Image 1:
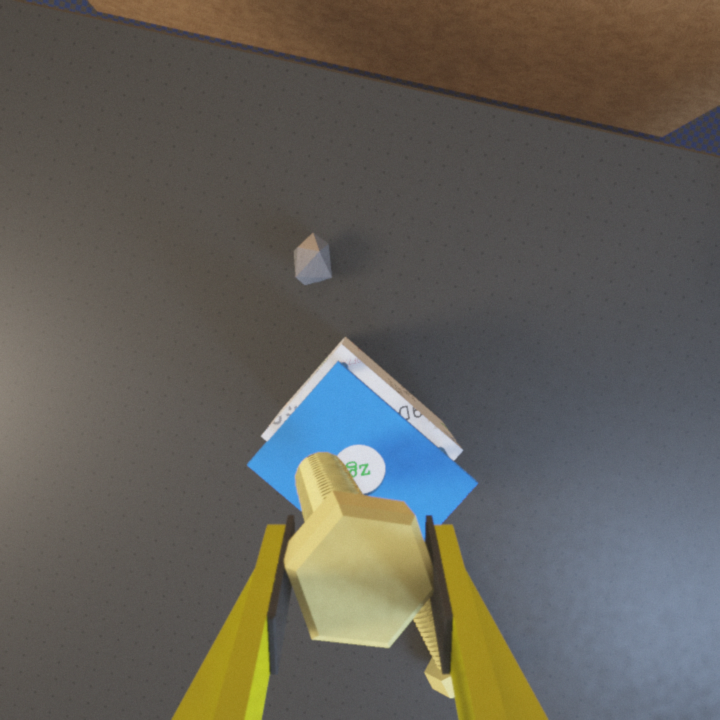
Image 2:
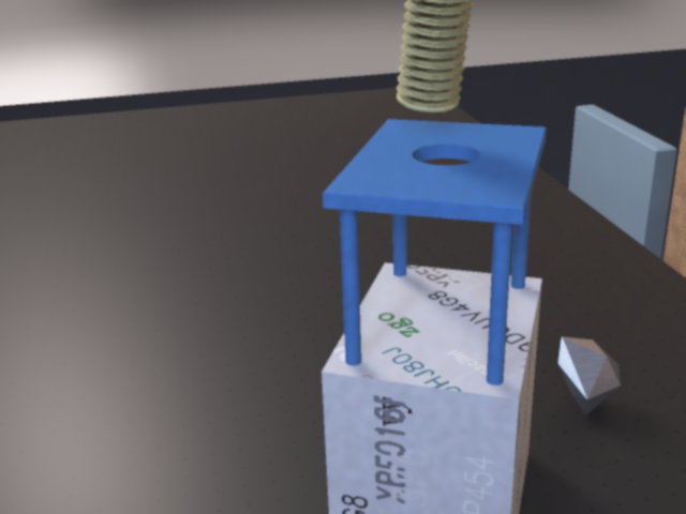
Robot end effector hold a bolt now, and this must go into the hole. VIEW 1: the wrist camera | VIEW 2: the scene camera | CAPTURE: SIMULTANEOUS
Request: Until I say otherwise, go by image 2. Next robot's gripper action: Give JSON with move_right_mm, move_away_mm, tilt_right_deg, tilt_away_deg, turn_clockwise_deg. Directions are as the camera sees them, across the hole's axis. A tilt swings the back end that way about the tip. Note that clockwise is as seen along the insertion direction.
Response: {"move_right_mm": 6.0, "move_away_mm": -12.4, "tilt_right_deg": -6, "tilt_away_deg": 8, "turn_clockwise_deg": 0}
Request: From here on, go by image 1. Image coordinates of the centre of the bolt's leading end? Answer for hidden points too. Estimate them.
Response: (321, 477)
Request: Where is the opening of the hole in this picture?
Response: (358, 471)
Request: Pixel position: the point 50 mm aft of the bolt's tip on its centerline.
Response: (339, 519)
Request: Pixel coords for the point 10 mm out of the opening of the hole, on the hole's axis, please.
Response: (358, 478)
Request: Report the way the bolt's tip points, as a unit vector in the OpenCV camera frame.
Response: [-0.16, -0.06, 0.98]
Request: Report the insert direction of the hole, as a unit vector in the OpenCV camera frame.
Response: [0.00, -0.08, 1.00]
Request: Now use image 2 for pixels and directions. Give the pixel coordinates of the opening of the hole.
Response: (446, 154)
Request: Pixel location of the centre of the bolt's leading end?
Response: (427, 100)
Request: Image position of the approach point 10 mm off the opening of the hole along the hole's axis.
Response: (446, 122)
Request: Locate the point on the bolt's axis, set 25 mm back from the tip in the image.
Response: (436, 20)
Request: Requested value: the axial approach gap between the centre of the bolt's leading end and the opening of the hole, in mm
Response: 13.3 mm
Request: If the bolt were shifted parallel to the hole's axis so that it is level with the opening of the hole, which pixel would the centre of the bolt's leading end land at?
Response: (426, 141)
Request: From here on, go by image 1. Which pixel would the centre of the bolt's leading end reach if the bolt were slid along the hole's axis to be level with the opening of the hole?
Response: (323, 468)
